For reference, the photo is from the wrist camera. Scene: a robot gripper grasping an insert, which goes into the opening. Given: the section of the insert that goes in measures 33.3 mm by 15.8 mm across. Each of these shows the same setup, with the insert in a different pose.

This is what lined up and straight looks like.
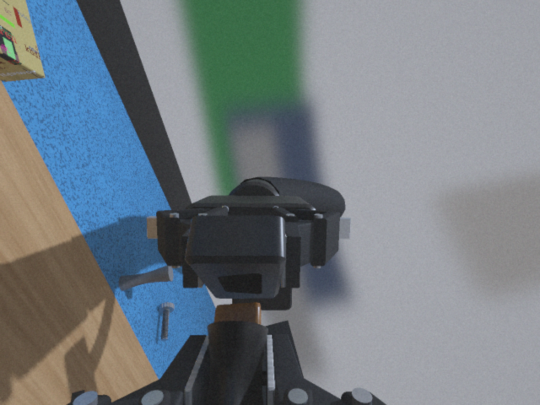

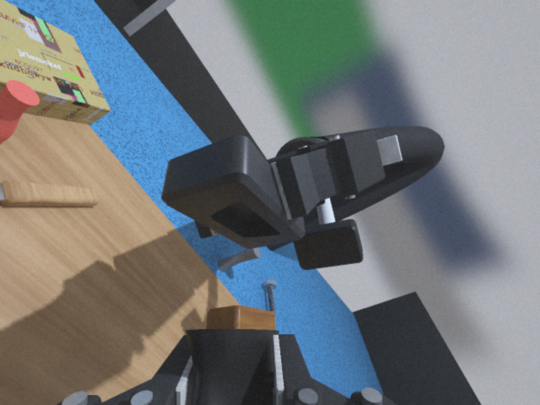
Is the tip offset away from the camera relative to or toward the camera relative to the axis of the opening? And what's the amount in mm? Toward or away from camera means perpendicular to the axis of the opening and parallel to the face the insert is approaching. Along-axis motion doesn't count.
away, 13.8 mm
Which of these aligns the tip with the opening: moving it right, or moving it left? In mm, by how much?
right, 0.9 mm
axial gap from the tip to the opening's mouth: 29.6 mm

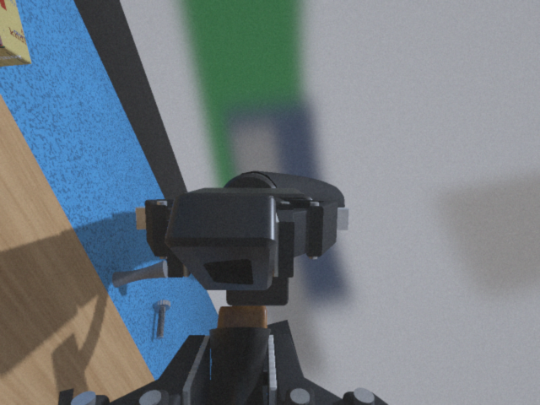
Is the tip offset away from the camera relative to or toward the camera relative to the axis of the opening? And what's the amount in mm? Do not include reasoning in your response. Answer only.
away, 8.3 mm
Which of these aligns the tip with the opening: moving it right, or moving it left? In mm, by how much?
left, 4.2 mm
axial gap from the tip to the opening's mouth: 11.4 mm

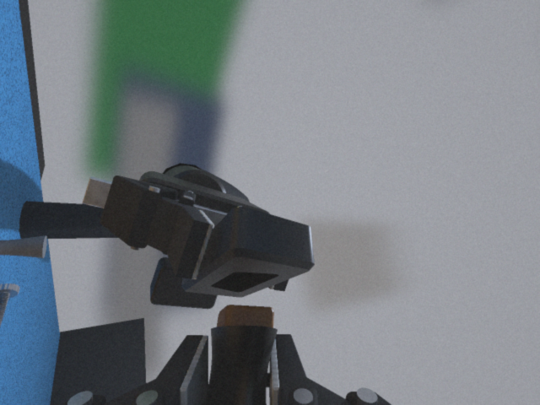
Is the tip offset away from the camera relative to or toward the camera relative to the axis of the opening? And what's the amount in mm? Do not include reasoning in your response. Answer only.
away, 1.5 mm
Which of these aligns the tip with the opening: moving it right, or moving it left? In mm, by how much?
left, 1.5 mm
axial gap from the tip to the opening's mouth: 10.1 mm

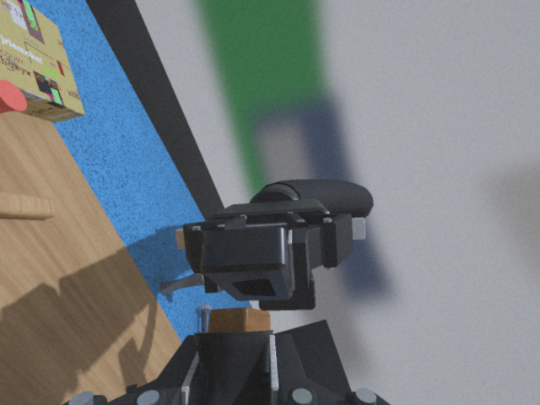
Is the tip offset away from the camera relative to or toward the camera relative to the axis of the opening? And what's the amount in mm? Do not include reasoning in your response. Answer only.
toward, 14.1 mm
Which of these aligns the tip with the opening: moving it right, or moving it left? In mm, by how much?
right, 5.5 mm
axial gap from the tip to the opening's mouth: 11.1 mm

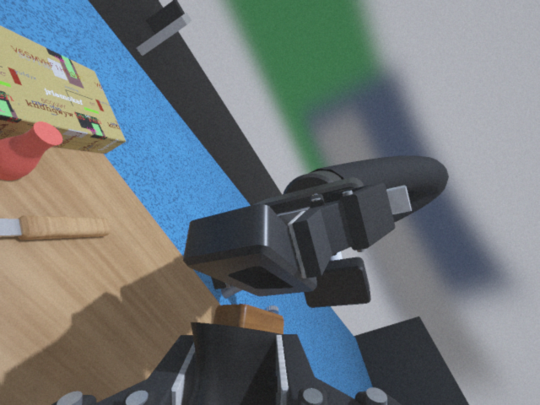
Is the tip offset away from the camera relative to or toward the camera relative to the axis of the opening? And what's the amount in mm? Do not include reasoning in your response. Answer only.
away, 2.3 mm
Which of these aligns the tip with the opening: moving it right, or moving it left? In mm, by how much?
right, 3.9 mm
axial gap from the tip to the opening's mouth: 10.8 mm

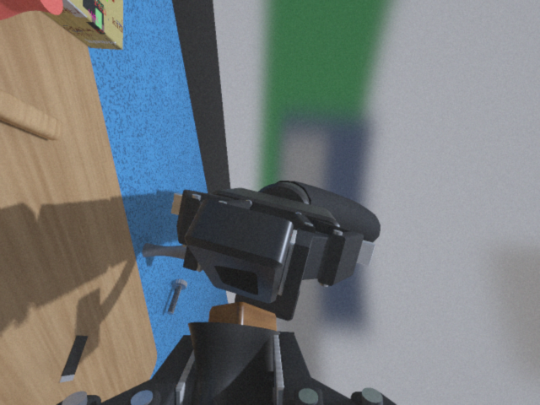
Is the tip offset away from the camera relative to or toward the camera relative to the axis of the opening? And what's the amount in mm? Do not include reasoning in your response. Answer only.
away, 3.0 mm
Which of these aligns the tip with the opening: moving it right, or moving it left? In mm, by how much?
left, 5.6 mm
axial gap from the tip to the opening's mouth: 9.2 mm
